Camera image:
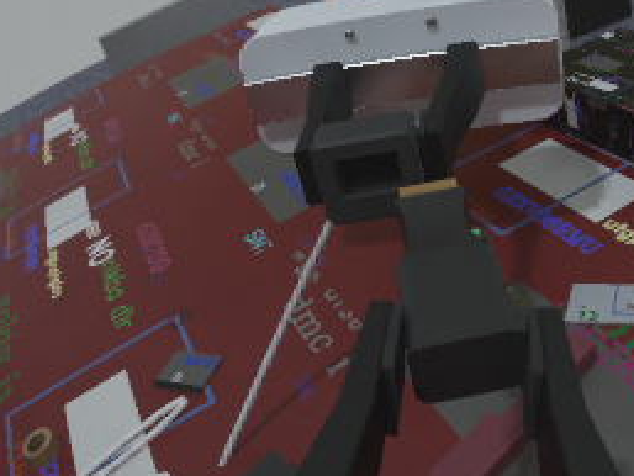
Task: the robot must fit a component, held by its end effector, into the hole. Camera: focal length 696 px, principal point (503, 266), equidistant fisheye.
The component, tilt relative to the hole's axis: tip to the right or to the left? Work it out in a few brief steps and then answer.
Tip at (429, 196)
50 mm back along its center line: (454, 304)
If it were straight, that would be at (433, 302)
The difference has a component of 21.2 px to the right
At about 4.45 px/mm, that's 21.2 / 4.45 = 4.8 mm
Its back end leans asin(4.8 / 50) = 6° that way, so its tip points to the left
So: left
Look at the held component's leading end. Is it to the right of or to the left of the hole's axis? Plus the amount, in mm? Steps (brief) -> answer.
Tip at (429, 196), hole at (369, 175)
Gap along the axis ≈ 10.0 mm
Pushed straight in, it lands at (428, 180)
Its miss has a component of 59.8 px to the right
Scale that way ≈ 3.38 px/mm
Offset = 59.8 / 3.38 = 17.7 mm
So: 17.7 mm right
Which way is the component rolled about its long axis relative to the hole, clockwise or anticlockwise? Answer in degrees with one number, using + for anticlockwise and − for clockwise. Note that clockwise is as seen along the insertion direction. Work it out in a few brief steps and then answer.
Across its tip, its midline runs from (402, 201) to (455, 191)
Matched to the hole, that would run from (402, 201) to (455, 190)
So it's rolled about 1° clockwise
So: -1
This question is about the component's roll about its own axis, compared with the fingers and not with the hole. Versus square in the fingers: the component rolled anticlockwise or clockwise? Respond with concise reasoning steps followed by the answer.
Across its tip, its midline runs from (402, 201) to (455, 191)
Square in the fingers, that would run from (402, 197) to (455, 194)
So it's rolled about 9° anticlockwise
So: anticlockwise
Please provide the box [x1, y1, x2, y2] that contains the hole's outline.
[334, 153, 403, 197]
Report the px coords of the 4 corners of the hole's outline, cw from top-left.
(334, 163), (395, 153), (403, 187), (343, 197)
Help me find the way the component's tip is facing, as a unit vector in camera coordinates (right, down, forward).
[-0.20, -0.57, 0.80]
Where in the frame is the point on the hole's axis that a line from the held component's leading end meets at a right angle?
(366, 191)
